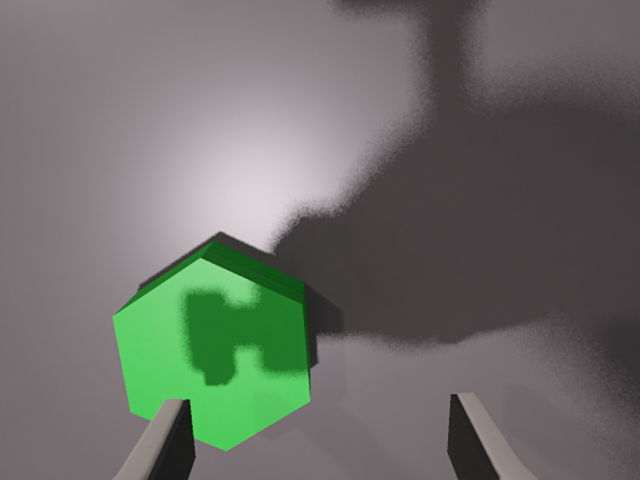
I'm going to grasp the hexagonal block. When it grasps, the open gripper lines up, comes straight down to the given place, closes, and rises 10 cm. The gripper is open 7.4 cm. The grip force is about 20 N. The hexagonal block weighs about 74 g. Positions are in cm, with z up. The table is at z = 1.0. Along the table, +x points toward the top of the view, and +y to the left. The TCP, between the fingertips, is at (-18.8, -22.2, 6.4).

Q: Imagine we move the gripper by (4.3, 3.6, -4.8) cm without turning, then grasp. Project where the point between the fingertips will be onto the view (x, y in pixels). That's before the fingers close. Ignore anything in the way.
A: (220, 240)

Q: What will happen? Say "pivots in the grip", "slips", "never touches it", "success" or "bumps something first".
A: slips

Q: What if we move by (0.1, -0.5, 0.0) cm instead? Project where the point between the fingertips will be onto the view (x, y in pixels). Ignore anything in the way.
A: (338, 422)

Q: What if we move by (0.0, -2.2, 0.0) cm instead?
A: (398, 425)
